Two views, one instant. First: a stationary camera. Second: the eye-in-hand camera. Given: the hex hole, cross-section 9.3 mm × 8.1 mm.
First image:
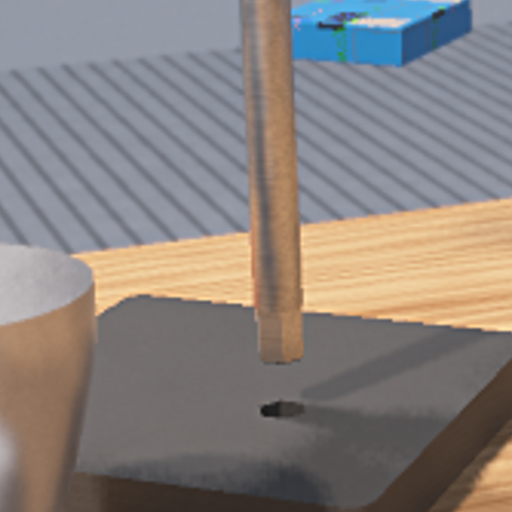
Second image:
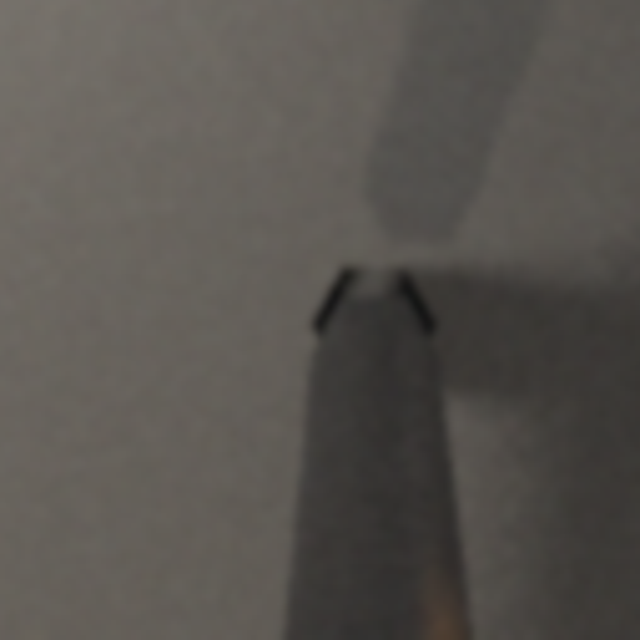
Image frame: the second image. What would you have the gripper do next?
It's lined up and straight, so push it straight in.
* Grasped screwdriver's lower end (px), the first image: (280, 357)
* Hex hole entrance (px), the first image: (283, 409)
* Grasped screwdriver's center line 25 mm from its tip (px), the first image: (274, 224)
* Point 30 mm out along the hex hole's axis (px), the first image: (275, 251)
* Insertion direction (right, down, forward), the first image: [0.02, 0.96, 0.29]
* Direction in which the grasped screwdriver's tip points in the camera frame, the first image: [0.02, 0.96, 0.29]
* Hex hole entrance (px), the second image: (374, 324)
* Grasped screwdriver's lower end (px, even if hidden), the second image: (374, 356)
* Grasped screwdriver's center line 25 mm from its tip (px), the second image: (376, 459)
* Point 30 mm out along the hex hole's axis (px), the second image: (375, 438)
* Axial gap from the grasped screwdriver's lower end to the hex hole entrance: 10.0 mm
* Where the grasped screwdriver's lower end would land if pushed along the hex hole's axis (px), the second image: (374, 323)
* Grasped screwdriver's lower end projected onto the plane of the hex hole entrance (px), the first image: (283, 409)
